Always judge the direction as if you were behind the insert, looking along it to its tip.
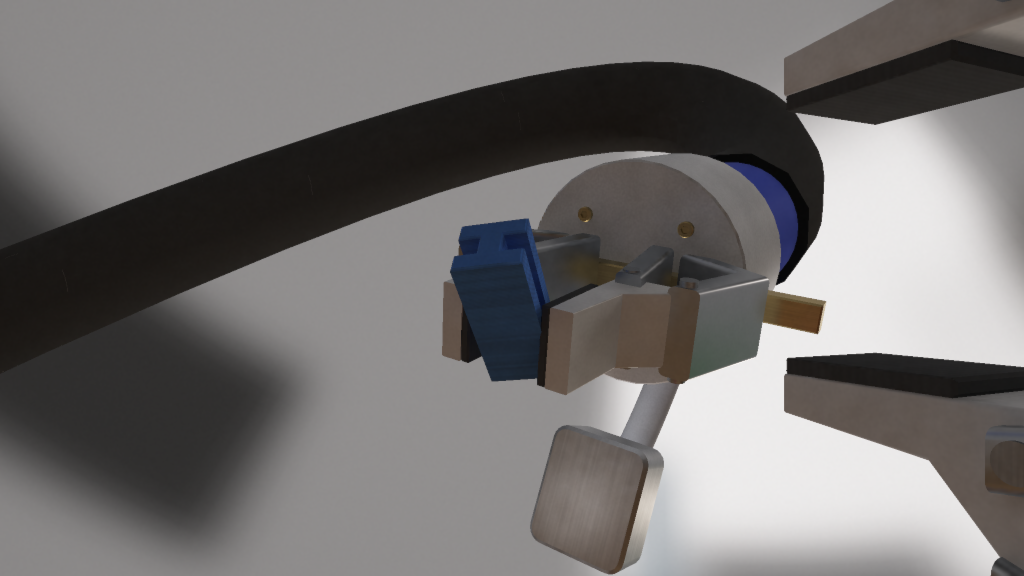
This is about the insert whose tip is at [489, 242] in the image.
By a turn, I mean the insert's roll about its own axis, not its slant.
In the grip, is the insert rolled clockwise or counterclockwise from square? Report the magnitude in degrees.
clockwise, 25°

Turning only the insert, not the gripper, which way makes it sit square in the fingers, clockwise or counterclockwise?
counterclockwise
